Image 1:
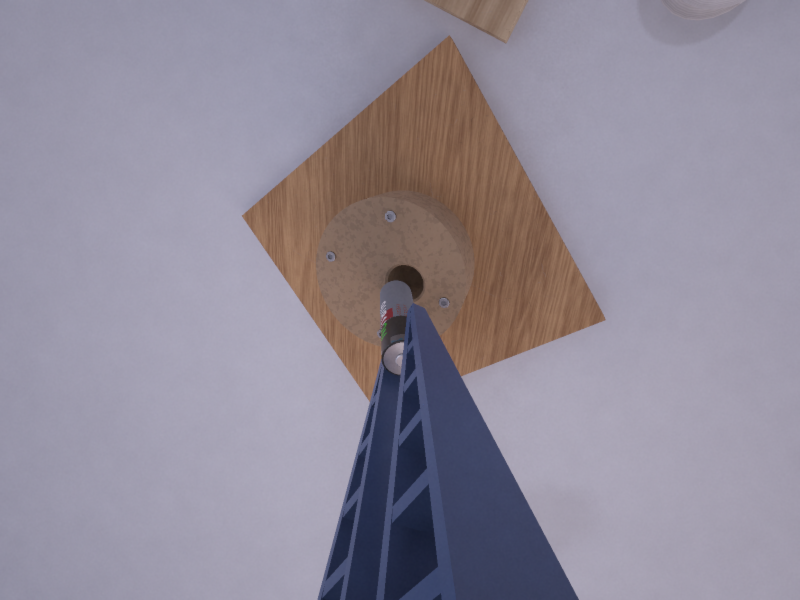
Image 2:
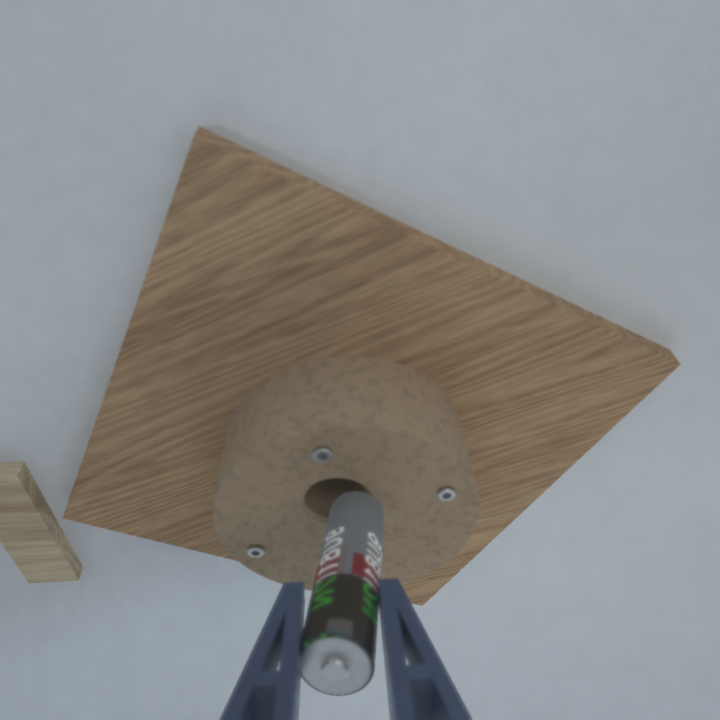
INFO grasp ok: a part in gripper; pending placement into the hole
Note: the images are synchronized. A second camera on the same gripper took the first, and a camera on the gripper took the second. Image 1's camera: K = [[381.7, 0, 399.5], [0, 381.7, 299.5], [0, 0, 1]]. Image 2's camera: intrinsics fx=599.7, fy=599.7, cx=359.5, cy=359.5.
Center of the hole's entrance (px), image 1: [404, 283]
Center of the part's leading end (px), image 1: [395, 294]
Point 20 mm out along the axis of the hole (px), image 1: [390, 299]
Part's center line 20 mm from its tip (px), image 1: [398, 315]
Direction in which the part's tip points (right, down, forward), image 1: [-0.06, -0.44, 0.90]
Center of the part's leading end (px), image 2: [357, 514]
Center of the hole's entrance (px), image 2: [336, 501]
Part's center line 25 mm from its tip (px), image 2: [348, 577]
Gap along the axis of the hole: 3.8 mm
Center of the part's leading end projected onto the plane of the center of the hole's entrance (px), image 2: [356, 502]
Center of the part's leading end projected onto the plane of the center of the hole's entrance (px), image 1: [398, 292]
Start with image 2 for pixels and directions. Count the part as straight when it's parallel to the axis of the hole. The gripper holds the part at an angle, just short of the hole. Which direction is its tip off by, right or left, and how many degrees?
Right, 6 degrees
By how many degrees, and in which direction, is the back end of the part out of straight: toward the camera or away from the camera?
21°, toward the camera
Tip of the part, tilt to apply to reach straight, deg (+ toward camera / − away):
21°
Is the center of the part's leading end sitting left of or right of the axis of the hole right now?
Right
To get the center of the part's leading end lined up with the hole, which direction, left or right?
Left
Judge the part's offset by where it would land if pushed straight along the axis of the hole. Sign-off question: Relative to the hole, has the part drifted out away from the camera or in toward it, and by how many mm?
Out away from the camera, 0.7 mm
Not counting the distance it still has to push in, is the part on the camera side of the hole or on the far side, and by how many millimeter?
On the far side, 0.7 mm.
